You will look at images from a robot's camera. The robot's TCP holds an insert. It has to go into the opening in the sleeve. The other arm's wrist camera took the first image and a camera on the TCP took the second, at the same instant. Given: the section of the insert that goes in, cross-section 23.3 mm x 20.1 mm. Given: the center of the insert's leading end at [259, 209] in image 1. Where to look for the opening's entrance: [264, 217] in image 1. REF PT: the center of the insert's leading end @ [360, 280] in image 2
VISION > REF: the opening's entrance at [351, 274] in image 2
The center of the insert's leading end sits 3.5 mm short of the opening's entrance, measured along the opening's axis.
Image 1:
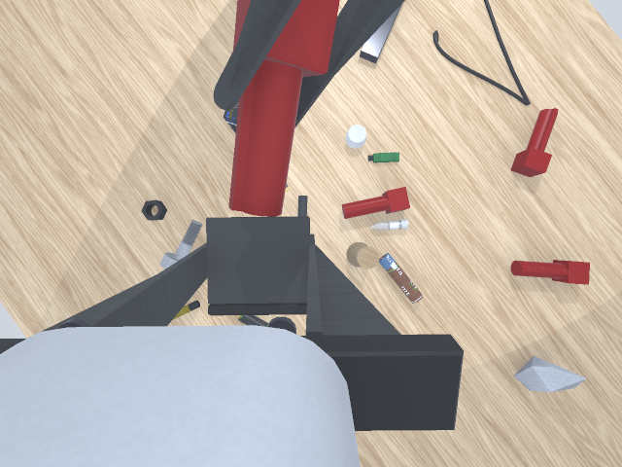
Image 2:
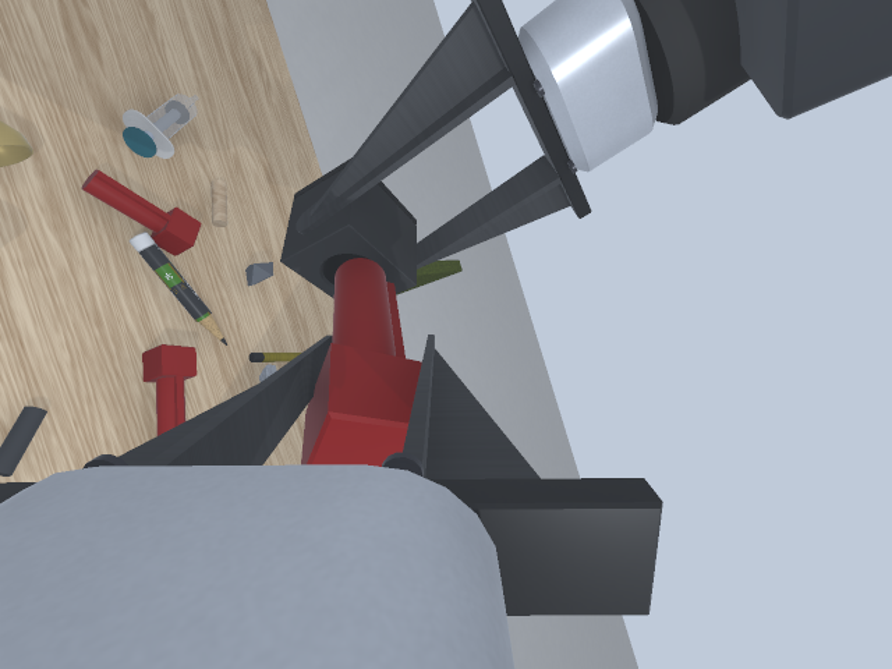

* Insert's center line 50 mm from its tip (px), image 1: [275, 89]
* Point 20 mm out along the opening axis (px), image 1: [263, 174]
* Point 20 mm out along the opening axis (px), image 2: [347, 315]
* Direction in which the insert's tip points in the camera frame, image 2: [-0.17, -0.63, 0.75]
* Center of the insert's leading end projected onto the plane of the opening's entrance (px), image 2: [361, 273]
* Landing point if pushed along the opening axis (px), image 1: [259, 217]
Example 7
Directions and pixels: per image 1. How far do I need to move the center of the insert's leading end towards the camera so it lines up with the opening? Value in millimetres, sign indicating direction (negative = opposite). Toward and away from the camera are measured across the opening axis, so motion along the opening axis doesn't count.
-3.5
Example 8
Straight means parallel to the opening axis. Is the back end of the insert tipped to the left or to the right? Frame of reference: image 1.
right
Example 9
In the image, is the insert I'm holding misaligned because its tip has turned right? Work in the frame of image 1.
No
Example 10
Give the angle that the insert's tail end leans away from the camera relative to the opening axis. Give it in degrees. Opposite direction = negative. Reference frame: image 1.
-18.0
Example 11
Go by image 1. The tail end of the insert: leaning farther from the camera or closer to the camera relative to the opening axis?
Closer
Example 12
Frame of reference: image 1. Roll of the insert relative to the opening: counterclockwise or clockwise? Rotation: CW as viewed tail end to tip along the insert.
Counterclockwise
